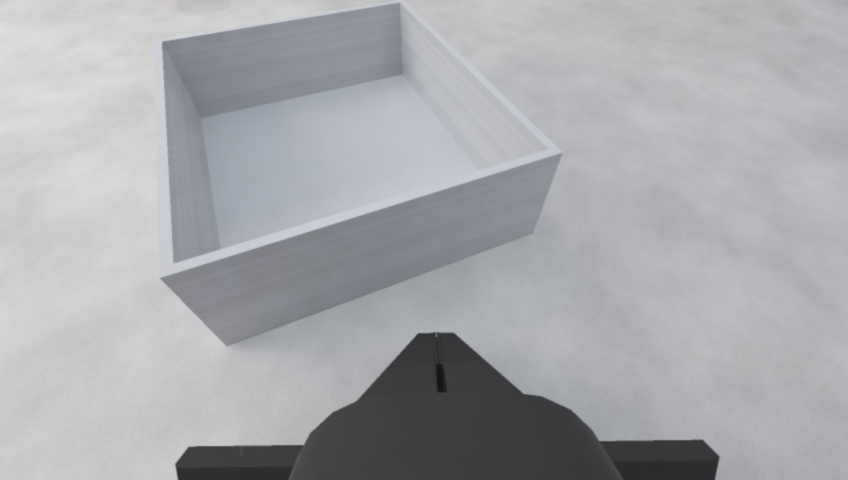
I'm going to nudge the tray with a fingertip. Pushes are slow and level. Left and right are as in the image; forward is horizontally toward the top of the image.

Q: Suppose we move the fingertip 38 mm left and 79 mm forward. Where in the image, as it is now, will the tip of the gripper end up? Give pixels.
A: [359, 202]

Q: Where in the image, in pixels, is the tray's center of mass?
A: [338, 145]

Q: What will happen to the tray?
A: It slides along with almost no turn.
